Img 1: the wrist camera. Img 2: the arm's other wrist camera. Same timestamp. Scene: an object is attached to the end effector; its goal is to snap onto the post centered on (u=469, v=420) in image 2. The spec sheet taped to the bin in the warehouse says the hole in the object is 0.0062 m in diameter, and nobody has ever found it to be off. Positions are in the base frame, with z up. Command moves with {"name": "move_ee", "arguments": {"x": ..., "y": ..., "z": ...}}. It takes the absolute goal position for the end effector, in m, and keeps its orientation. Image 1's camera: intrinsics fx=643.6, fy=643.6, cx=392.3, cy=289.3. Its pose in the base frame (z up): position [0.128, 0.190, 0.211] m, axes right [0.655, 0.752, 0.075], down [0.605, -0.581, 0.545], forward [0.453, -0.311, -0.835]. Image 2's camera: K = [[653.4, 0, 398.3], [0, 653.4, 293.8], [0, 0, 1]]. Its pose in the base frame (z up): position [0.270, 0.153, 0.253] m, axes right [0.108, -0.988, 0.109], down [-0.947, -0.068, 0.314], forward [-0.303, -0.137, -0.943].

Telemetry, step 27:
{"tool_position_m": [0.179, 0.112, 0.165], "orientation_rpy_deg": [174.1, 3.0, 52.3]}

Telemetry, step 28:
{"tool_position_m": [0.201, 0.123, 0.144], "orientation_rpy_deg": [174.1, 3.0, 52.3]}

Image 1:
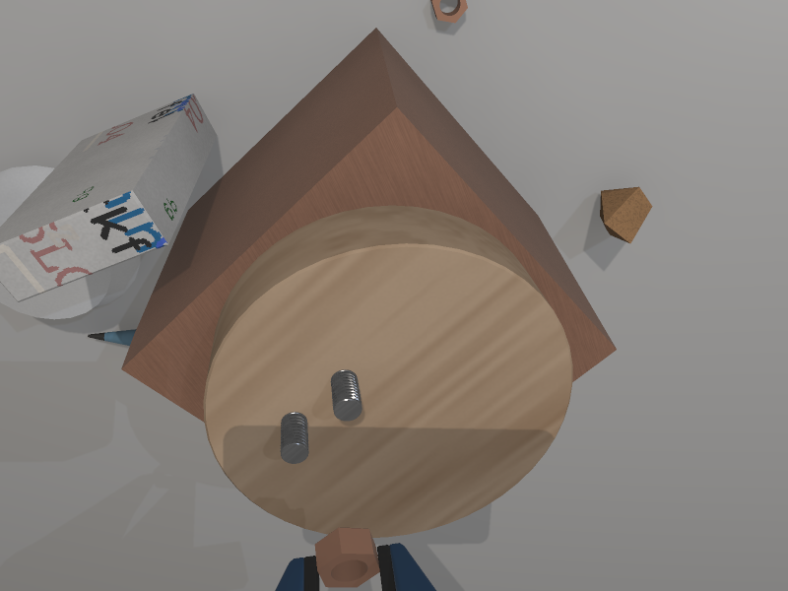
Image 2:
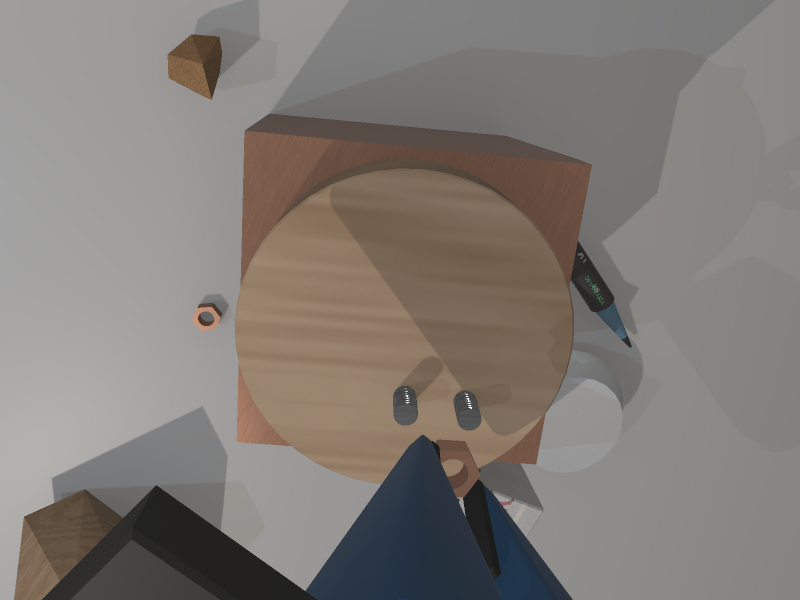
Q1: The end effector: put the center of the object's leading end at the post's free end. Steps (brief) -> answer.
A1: Now at [0.201, 0.123, 0.144]
Move by [-0.004, -0.010, -0.025]
x: 0.201 - 0.004 = 0.197
y: 0.123 - 0.010 = 0.113
z: 0.144 - 0.025 = 0.119
So: {"name": "move_ee", "arguments": {"x": 0.197, "y": 0.113, "z": 0.119}}

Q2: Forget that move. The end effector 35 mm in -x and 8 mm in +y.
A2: {"name": "move_ee", "arguments": {"x": 0.166, "y": 0.131, "z": 0.144}}
